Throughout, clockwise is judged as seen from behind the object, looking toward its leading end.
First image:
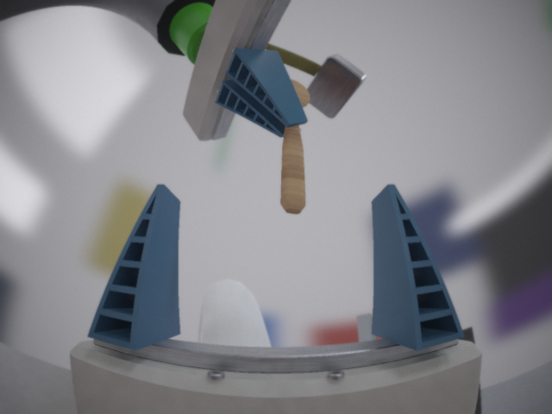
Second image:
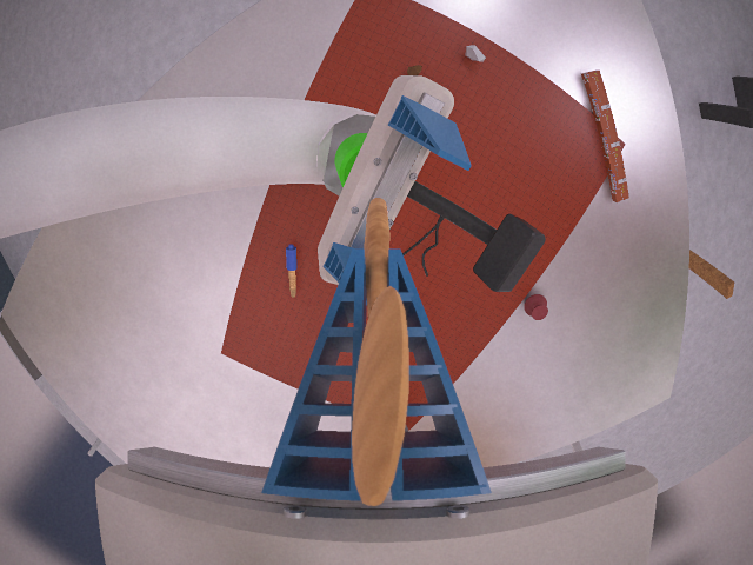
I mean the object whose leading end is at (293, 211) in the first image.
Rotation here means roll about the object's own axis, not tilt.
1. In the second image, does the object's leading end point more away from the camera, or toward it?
away
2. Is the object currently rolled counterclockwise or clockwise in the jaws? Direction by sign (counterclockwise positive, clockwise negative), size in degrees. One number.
-14
